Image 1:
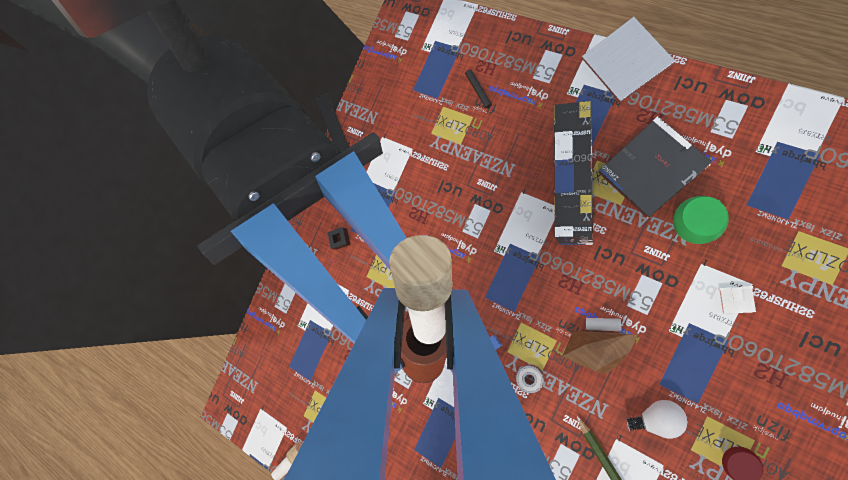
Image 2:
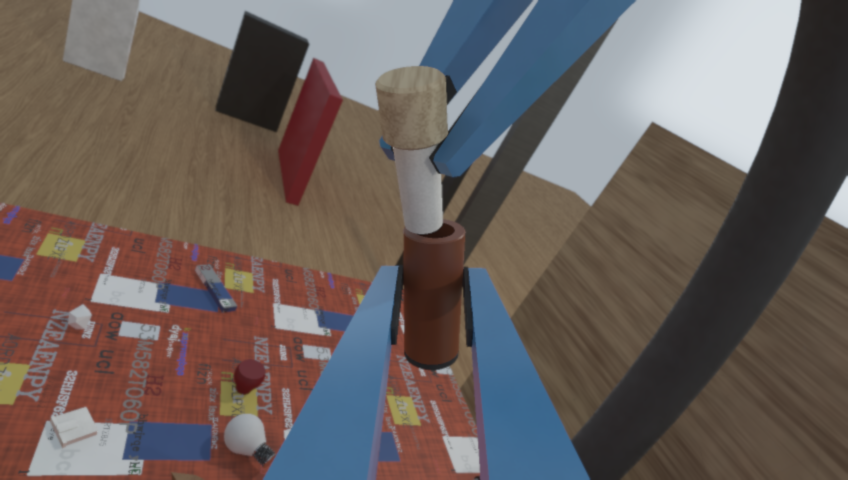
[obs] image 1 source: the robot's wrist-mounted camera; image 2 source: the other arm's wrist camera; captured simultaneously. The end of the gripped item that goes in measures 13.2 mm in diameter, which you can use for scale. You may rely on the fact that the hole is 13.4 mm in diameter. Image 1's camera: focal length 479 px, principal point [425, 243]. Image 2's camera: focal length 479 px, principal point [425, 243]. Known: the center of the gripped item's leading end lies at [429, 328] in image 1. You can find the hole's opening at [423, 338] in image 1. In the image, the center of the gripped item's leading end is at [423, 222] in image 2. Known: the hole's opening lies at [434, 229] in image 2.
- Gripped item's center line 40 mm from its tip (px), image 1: [421, 270]
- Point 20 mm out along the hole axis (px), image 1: [423, 324]
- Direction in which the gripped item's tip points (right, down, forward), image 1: [0.07, 0.59, 0.80]
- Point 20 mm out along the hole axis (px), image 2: [435, 169]
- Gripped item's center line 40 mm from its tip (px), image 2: [412, 101]
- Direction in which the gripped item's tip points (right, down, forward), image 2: [0.07, 0.79, 0.61]
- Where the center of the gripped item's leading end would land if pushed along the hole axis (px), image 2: [423, 230]
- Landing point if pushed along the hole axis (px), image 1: [429, 330]

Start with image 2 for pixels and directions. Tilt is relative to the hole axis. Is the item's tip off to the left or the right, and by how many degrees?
The right, 5°

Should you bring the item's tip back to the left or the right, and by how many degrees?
The left, 5°

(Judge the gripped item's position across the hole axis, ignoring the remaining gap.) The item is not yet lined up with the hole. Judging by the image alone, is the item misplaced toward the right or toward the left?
Toward the left

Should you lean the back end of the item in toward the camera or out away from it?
away

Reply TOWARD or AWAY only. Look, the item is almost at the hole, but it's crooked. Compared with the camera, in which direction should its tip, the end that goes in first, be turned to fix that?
TOWARD

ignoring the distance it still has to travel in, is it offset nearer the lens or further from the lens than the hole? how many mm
nearer the lens, 0.8 mm

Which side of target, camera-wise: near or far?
Near.
